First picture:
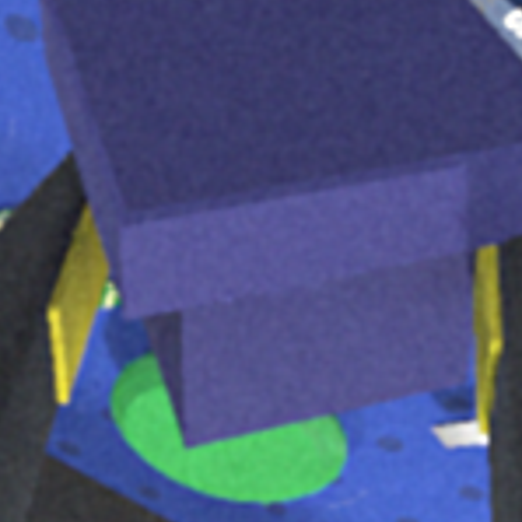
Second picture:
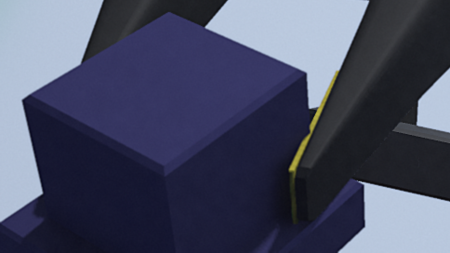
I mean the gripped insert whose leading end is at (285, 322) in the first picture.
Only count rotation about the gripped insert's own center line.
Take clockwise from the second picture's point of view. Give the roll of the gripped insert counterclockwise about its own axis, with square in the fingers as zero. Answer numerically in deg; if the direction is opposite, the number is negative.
-23
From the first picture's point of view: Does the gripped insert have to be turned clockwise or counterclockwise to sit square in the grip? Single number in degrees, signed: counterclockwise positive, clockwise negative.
-23
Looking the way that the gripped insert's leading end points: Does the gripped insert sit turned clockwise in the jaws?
No
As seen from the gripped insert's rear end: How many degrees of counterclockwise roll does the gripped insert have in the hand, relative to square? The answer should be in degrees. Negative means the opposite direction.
23
